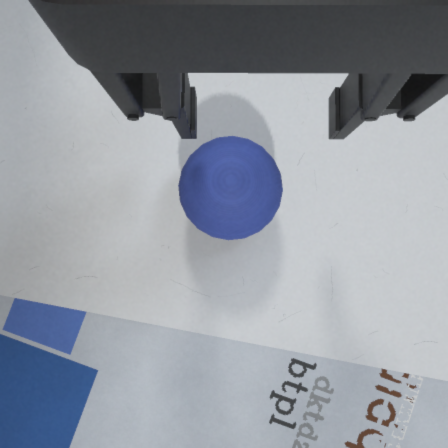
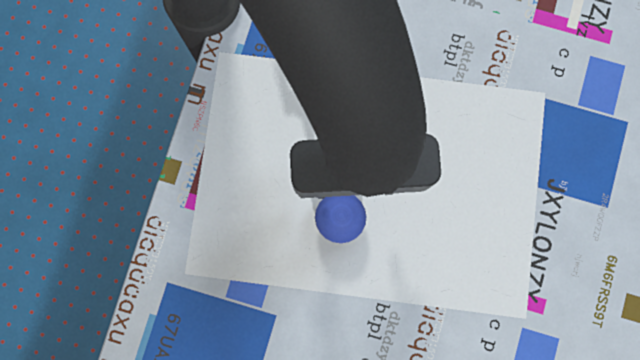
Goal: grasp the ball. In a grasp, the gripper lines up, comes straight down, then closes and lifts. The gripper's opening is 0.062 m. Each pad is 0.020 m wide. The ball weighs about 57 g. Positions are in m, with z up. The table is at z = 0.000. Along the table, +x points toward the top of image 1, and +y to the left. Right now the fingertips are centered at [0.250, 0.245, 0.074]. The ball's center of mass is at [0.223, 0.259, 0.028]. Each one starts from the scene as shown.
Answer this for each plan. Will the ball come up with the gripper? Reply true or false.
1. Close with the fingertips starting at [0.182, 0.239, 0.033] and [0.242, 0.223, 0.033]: false
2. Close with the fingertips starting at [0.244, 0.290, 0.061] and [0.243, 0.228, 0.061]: false
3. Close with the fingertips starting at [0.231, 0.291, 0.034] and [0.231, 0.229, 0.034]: true
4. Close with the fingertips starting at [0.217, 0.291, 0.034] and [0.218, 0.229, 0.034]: true
